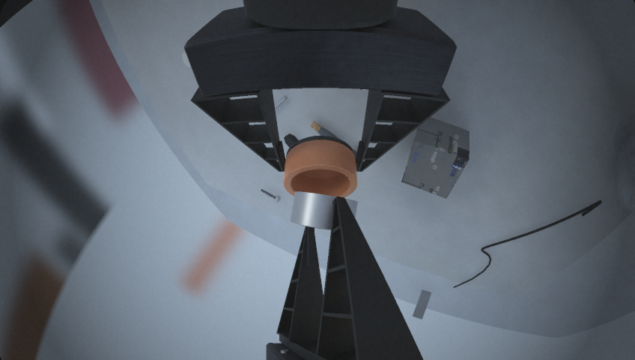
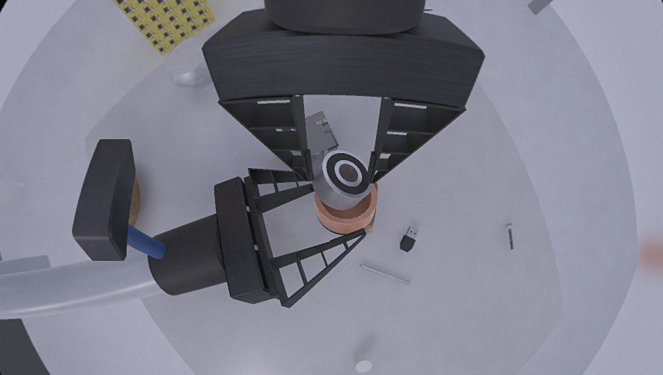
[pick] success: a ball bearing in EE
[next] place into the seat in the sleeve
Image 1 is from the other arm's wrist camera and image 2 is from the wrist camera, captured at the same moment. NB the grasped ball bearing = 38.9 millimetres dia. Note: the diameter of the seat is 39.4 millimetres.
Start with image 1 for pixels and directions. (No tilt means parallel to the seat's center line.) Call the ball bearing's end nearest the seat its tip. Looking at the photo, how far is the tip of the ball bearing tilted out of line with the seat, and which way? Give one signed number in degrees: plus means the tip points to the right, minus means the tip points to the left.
9.5°
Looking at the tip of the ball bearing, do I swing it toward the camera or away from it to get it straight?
Away
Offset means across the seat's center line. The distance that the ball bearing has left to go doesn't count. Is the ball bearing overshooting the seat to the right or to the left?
right
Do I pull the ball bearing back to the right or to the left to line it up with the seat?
left
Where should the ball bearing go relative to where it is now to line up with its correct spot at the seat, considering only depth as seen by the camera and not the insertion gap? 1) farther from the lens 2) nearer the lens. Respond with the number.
1
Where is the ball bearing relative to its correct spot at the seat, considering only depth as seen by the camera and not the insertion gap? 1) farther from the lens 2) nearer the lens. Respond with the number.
2
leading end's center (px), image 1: (326, 197)
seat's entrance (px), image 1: (320, 186)
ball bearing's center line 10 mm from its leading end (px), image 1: (323, 213)
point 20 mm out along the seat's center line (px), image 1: (320, 214)
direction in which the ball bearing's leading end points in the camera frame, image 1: [0.16, -0.98, 0.10]
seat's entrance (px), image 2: (346, 195)
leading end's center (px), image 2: (337, 185)
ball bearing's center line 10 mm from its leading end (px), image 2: (343, 178)
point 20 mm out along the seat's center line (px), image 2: (347, 180)
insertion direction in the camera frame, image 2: [0.00, 0.53, 0.85]
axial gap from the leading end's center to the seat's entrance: 11 mm
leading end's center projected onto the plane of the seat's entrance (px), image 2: (336, 193)
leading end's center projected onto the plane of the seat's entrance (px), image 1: (326, 181)
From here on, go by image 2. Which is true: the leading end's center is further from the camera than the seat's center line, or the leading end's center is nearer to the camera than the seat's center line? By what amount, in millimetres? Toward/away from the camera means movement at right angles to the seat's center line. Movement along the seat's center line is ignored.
1 mm further
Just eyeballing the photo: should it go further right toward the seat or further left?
It should go further right.
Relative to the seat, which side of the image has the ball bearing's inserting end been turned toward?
Left
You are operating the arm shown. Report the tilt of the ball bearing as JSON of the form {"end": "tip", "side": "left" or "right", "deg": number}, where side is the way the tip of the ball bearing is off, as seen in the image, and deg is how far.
{"end": "tip", "side": "left", "deg": 25.2}
